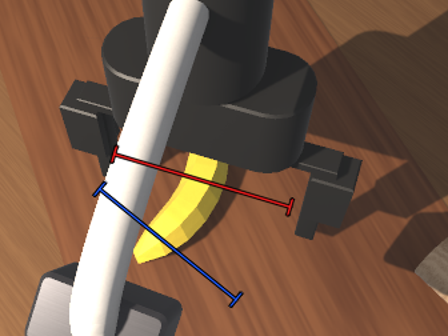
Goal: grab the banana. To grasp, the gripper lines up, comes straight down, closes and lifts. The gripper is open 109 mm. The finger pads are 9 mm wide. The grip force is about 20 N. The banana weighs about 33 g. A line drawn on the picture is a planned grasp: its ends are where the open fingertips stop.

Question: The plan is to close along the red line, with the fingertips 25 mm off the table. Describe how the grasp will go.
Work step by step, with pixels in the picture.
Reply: Open fingertips: (114, 154) and (290, 206)
Way in: clear.
Between the pads: nothing. They close 2 mm short of it.
Answer: The fingers miss it, and close on air.
